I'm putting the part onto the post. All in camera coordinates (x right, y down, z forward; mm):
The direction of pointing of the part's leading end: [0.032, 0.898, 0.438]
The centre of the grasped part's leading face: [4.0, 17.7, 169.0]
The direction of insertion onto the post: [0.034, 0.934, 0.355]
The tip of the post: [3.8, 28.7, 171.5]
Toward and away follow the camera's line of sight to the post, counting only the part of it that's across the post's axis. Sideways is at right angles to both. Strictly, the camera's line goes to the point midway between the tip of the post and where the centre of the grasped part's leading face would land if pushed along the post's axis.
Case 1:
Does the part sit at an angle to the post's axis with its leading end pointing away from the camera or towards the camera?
away
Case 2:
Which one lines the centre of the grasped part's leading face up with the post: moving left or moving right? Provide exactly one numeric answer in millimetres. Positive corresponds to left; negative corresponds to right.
1
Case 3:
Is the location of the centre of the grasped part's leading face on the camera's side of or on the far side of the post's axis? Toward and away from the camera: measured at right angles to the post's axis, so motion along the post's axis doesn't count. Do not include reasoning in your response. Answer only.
far side
